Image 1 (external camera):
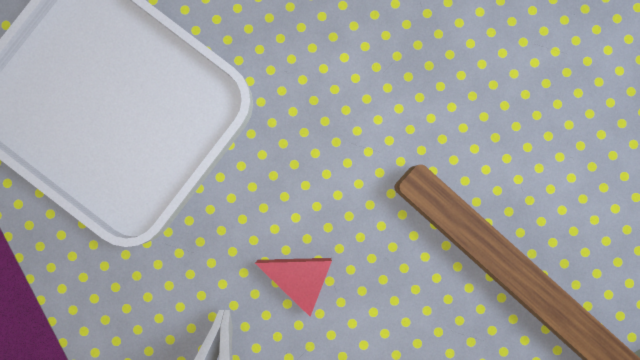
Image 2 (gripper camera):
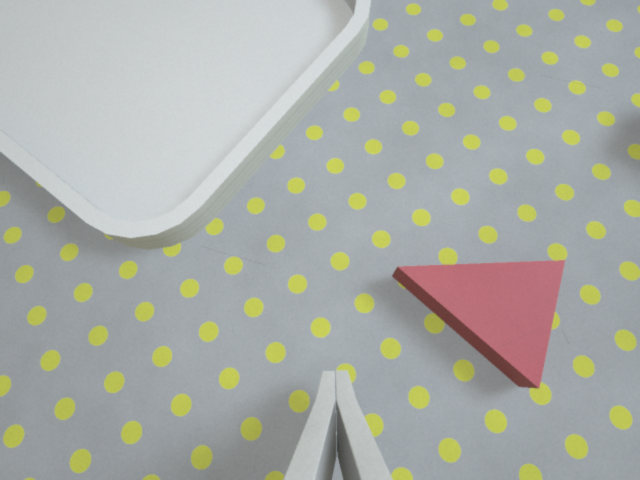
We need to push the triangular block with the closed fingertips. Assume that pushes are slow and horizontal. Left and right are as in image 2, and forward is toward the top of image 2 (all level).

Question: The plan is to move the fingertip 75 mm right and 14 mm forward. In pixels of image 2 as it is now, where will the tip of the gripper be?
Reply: (546, 355)

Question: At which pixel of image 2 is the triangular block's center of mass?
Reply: (490, 305)

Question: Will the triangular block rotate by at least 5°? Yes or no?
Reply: Yes

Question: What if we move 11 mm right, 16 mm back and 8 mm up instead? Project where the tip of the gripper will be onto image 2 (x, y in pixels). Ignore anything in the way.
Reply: (372, 452)
